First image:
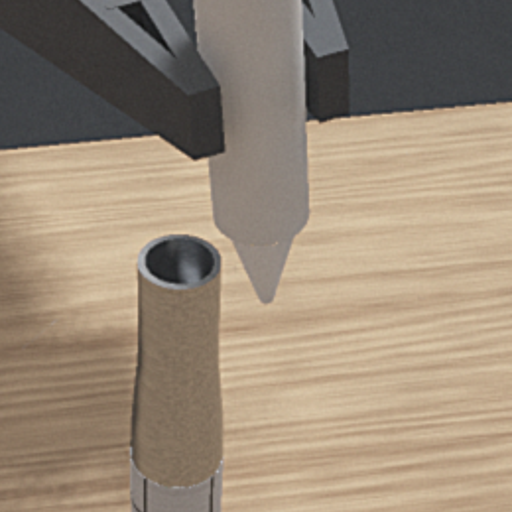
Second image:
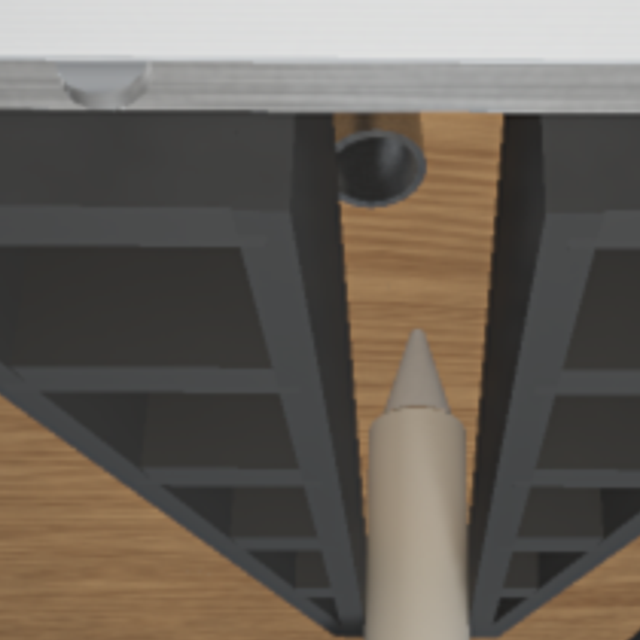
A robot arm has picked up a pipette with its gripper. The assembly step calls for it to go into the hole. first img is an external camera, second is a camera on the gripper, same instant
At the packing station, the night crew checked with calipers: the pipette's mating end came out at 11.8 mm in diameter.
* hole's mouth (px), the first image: (179, 261)
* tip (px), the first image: (266, 298)
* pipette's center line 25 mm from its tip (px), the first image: (258, 178)
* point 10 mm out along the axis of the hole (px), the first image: (180, 216)
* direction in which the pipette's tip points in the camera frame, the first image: [0.11, 0.82, 0.57]
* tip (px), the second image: (417, 333)
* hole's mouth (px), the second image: (374, 170)
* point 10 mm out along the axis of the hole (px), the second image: (379, 227)
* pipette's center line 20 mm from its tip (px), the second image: (417, 444)
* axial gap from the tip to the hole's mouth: 10 mm
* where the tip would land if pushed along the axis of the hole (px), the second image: (411, 280)
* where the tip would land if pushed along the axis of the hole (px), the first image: (263, 346)

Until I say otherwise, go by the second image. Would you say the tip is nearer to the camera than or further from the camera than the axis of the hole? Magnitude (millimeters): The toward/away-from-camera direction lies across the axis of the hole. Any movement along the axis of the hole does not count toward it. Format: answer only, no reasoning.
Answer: further, 25 mm

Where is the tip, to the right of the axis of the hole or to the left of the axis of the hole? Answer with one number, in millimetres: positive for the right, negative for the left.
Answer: 4

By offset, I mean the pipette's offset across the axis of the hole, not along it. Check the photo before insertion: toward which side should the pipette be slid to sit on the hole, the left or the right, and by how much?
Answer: The left, 4 mm

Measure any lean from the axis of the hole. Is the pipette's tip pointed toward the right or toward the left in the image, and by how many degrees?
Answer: Toward the right, 6°

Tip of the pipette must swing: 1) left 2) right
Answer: 1

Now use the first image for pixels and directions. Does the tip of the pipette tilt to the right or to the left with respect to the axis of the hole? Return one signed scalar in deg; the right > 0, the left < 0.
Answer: 5
